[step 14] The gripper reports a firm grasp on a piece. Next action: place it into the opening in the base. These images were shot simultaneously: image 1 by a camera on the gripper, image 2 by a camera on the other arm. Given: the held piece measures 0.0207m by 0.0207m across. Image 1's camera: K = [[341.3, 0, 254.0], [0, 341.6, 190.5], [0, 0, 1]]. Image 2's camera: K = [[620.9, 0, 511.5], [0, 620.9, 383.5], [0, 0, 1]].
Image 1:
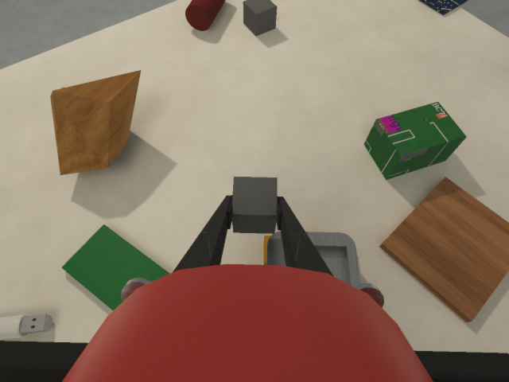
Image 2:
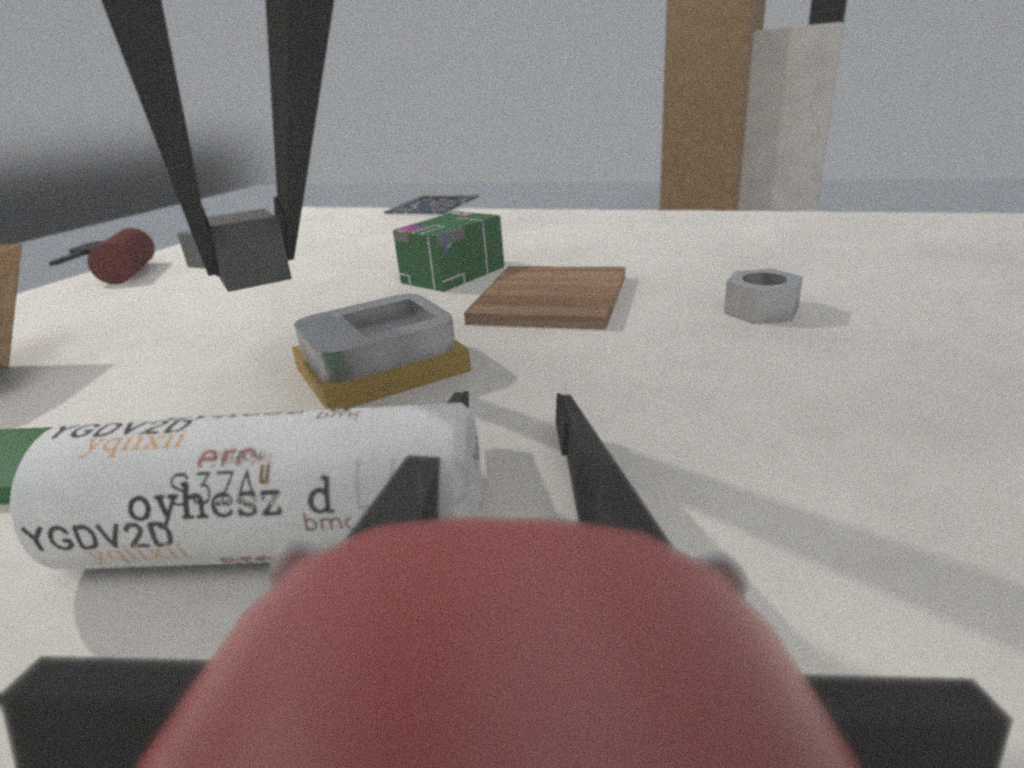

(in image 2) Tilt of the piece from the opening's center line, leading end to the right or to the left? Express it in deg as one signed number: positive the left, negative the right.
+0.1

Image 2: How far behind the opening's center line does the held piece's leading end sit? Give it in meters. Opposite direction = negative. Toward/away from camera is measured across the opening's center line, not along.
+0.015
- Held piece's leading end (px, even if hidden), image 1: (254, 214)
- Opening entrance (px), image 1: (324, 269)
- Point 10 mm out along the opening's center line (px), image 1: (327, 264)
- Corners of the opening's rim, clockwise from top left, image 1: (298, 245), (346, 246), (352, 296), (300, 294)
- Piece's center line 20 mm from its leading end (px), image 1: (254, 196)
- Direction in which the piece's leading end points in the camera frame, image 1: [-0.01, 0.48, 0.88]
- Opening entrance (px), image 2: (388, 316)
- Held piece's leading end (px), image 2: (255, 279)
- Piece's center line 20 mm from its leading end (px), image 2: (239, 220)
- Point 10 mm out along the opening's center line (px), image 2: (383, 288)
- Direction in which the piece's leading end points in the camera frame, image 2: [0.07, 0.89, 0.44]
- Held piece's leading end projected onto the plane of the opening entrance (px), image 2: (266, 323)
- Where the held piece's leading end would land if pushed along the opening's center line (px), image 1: (254, 227)

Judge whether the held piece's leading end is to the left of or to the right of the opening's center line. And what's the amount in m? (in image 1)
Left, 0.042 m

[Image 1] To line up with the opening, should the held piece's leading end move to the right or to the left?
Right
